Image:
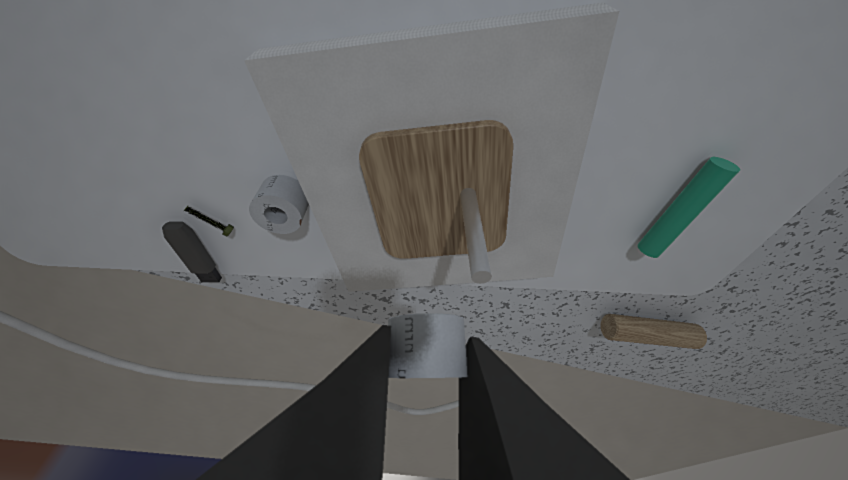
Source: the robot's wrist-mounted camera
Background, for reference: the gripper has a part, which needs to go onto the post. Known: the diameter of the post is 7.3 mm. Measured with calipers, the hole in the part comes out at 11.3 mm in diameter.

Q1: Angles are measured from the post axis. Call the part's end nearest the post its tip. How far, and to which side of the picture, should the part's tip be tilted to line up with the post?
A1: 2° to the left

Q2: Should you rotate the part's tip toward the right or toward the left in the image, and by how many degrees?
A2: Toward the left, 2°

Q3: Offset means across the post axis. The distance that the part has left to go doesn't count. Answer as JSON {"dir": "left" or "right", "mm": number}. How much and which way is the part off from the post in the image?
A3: {"dir": "left", "mm": 20.1}

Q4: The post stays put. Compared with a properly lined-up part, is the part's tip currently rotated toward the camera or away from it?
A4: The tip is rotated 24° toward the camera.

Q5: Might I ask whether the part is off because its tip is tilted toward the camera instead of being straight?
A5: Yes
